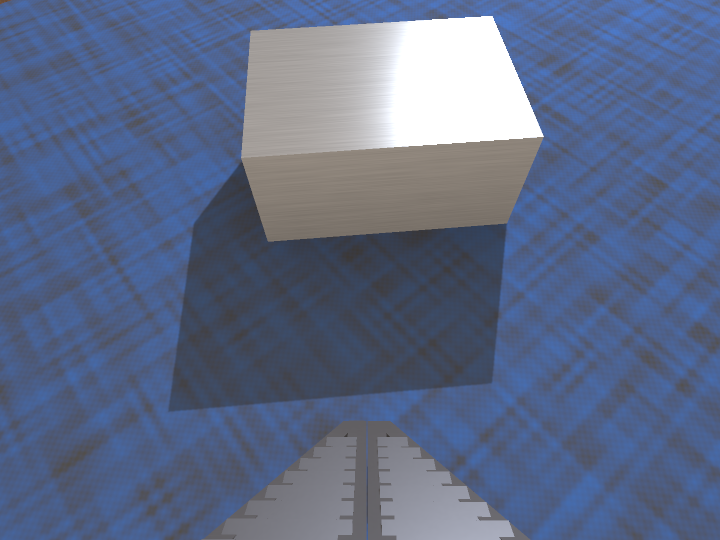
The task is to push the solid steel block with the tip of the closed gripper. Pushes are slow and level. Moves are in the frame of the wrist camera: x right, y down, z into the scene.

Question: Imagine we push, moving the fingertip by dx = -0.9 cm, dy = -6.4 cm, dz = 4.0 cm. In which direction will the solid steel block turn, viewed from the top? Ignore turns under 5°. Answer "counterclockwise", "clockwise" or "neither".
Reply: clockwise
